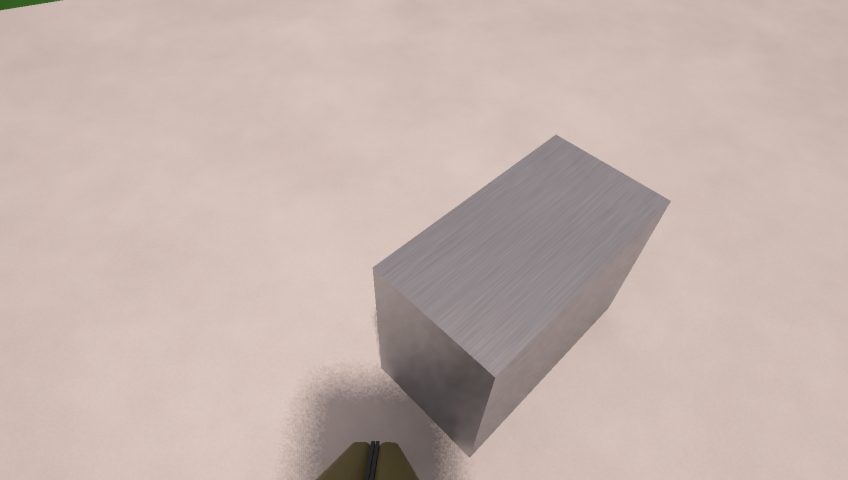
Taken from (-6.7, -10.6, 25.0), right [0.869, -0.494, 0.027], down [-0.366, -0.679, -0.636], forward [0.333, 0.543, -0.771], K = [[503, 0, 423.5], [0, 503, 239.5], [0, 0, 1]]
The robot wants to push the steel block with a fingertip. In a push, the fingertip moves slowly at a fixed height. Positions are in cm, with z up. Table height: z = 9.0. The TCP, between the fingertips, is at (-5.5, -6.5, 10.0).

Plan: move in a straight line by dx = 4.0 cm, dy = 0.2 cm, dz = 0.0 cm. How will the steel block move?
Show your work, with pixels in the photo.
The push goes from (375, 464) to (487, 393).
In the photo, it goes mostly right.
The center of mass is at (514, 291). Projected to the push's height, it's at (505, 321).
The push's line passes below the center of mass.
Pushing right, below the center of mass, turns it counterclockwise.
Answer: It slides, and turns counterclockwise by about 15° (seen from above).

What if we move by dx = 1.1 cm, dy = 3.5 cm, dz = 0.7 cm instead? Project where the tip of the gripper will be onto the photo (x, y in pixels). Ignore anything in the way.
(357, 337)
